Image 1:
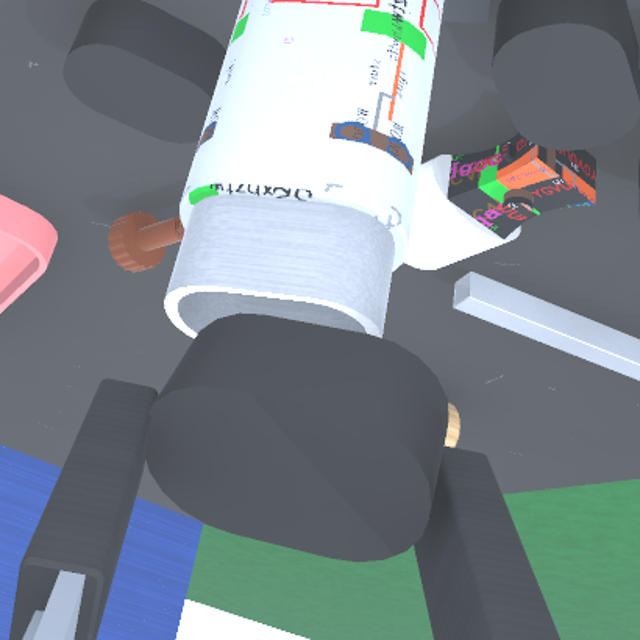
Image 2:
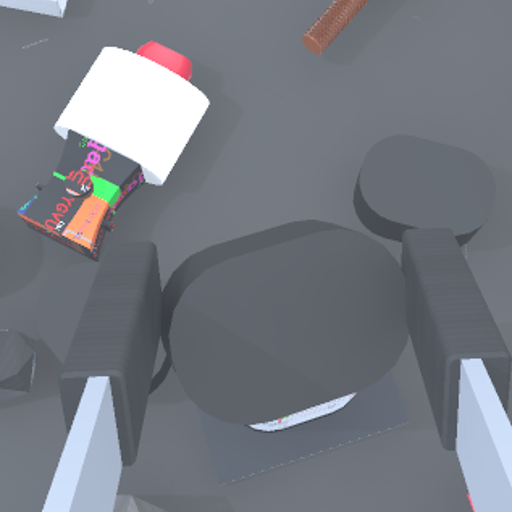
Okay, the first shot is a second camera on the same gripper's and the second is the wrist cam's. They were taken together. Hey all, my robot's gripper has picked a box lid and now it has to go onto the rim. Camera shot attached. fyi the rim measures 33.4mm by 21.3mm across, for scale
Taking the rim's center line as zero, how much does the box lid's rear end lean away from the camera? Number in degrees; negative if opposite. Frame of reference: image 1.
-25
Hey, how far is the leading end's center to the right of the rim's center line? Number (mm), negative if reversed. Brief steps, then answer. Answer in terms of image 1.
Leading end at (313, 396), rim at (271, 326)
Gap along the axis ≈ 10.1 mm
Pushed straight on, it lands at (325, 334)
Its miss has a component of 54.3 px to the right
Scale that way ≈ 6.62 px/mm
Offset = 54.3 / 6.62 = 8.2 mm
Answer: 8.2
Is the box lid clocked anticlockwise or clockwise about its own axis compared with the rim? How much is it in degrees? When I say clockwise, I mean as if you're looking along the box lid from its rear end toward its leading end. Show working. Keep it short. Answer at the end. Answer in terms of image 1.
Across its leading end, its midline runs from (188, 371) to (448, 424)
Matched to the rim, that would run from (188, 370) to (448, 424)
So it's rolled about 0°
Answer: 0 degrees
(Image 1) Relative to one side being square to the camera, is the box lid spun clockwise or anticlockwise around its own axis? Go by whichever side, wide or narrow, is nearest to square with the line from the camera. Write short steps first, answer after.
Across its leading end, its midline runs from (188, 371) to (448, 424)
Square to the camera, that would run from (190, 345) to (439, 449)
So it's rolled about 15° anticlockwise
Answer: Anticlockwise
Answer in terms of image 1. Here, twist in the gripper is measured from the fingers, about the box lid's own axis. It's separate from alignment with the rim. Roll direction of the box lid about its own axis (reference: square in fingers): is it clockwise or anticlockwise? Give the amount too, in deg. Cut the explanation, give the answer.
Anticlockwise, 12 degrees
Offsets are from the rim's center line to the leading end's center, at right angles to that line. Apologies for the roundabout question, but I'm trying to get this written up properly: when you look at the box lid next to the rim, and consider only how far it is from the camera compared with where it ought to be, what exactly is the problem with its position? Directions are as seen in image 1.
It's too close to the camera
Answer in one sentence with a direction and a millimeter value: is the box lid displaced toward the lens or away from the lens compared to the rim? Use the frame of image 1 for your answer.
It is displaced 1.1 mm toward the lens.
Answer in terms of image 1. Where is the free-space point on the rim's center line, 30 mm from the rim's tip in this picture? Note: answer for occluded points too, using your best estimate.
(227, 523)
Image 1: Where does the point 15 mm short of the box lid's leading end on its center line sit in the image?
(283, 470)
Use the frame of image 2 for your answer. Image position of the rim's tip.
(313, 308)
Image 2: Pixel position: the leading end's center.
(270, 307)
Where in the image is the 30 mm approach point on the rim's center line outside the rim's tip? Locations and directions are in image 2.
(326, 265)
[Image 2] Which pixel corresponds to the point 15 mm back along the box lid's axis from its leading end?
(292, 325)
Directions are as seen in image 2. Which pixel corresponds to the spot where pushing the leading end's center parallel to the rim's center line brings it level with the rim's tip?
(269, 320)
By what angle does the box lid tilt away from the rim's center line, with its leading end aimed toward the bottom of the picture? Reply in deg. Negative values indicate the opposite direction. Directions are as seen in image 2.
-23
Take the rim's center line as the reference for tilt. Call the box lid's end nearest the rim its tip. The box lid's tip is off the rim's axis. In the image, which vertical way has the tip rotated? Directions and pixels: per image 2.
Up
